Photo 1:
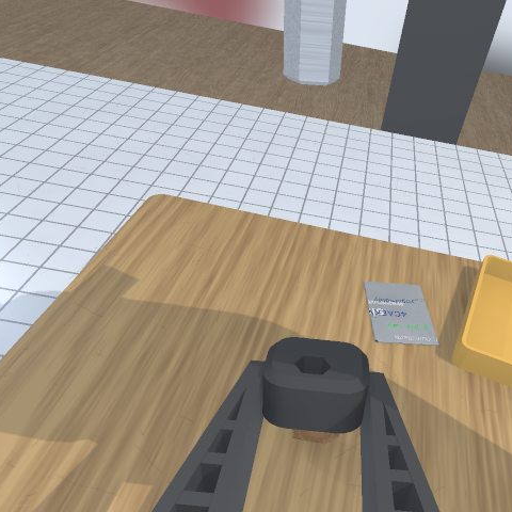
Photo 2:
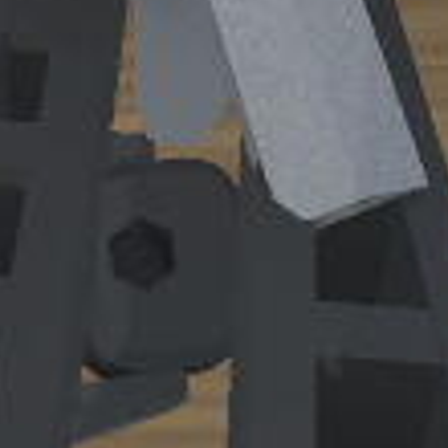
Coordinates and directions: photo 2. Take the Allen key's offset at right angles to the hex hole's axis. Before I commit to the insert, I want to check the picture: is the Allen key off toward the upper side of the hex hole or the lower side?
It's off toward the upper side in the picture.

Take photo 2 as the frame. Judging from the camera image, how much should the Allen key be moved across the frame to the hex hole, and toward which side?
6.7 mm toward the right

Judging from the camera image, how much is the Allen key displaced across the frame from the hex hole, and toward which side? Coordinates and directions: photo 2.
6.7 mm toward the left

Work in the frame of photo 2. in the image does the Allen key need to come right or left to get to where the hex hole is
right

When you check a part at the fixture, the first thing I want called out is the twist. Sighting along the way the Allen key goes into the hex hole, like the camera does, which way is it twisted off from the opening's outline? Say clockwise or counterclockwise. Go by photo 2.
counterclockwise

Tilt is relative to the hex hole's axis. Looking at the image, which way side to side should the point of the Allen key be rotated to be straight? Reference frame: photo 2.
Left

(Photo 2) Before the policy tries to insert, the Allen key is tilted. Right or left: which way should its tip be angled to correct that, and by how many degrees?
Left, 10 degrees
